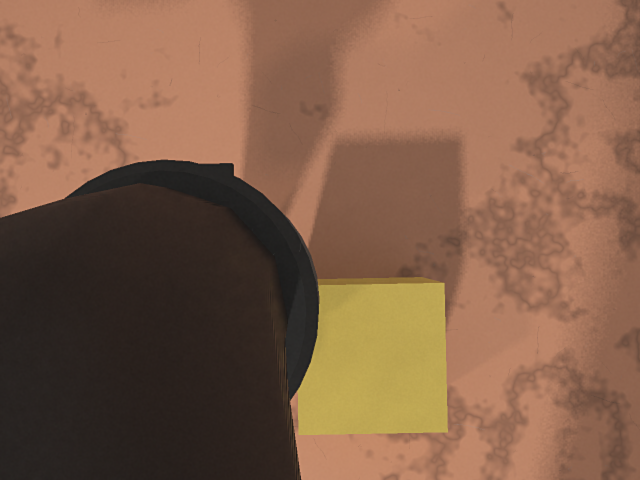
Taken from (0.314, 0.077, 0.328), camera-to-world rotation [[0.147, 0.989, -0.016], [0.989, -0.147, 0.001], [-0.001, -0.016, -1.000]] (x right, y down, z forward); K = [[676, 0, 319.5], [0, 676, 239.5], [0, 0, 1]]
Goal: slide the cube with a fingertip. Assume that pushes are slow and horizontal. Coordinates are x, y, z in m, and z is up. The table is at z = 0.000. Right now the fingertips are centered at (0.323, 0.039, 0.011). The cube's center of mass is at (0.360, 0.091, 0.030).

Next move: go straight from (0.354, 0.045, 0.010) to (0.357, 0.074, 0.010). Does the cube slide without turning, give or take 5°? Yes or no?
Yes
